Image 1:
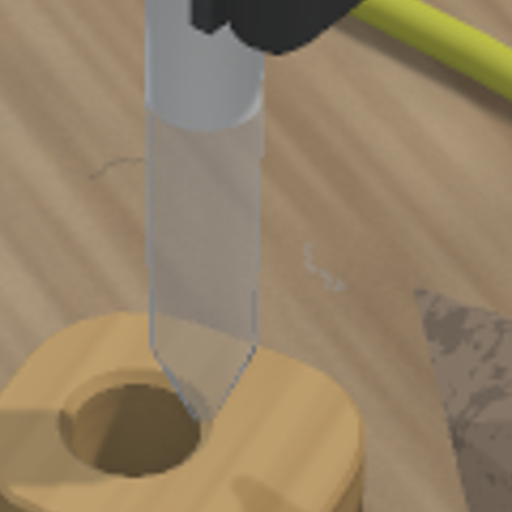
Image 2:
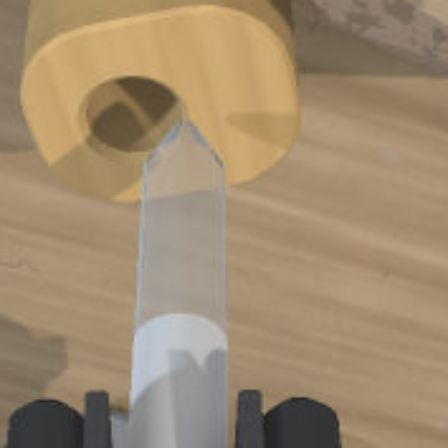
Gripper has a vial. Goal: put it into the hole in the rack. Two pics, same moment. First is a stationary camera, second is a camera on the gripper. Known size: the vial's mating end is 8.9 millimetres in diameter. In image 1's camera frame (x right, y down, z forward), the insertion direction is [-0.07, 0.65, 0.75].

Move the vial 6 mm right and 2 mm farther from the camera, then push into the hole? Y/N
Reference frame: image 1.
No. That move goes the wrong way. Tilt the vial's rear end 2 degrees closer to the camera, pivoting on its leading end. Shift the vial 6 mm left and 2 mm farther from the camera. Then push it straight in.
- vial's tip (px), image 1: [203, 412]
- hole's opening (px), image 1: [135, 422]
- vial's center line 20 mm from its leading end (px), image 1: [204, 227]
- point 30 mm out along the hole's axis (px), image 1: [126, 151]
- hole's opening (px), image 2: [133, 121]
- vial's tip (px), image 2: [184, 127]
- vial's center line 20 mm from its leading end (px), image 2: [182, 250]
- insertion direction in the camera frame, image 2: [0.01, -0.78, 0.63]
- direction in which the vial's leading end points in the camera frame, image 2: [0.03, -0.75, 0.66]
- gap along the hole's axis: 3 mm
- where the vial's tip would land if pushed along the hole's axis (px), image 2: [184, 107]
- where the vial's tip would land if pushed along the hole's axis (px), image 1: [203, 440]

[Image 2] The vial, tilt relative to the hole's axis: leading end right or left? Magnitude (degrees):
1 degree right

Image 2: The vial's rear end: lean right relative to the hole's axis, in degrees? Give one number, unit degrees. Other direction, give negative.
-1

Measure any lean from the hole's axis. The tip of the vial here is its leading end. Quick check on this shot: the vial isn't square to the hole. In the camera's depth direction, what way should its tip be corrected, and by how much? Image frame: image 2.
Toward the camera, 2°

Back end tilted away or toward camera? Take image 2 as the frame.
toward
